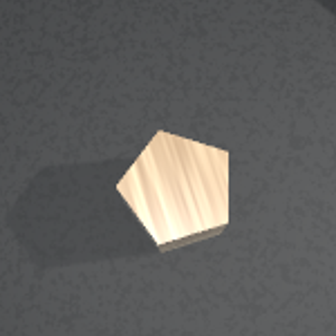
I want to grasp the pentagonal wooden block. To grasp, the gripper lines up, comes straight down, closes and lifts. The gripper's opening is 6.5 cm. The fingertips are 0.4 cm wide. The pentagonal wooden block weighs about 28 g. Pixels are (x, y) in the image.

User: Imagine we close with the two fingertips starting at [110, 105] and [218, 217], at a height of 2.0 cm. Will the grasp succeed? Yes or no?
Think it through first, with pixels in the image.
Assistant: Way in: a finger hits the pentagonal wooden block at [226, 208].
Answer: No
